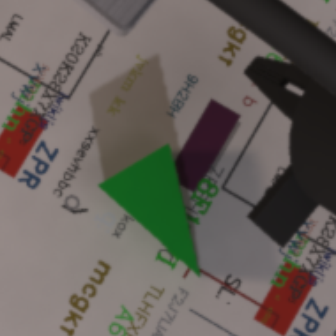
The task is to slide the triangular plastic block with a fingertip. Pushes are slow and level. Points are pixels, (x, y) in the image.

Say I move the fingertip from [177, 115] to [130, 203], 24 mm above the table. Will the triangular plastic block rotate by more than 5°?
Yes

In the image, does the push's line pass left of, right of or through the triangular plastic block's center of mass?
Left of it

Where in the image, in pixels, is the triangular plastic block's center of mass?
[157, 203]

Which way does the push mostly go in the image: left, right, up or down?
down
